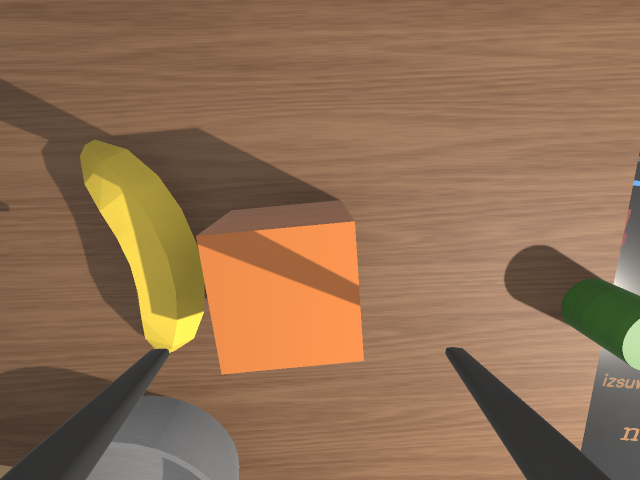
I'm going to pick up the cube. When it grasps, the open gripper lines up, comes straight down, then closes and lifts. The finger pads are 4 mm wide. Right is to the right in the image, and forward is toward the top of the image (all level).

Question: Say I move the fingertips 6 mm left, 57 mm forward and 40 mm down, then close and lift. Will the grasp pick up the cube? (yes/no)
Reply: no
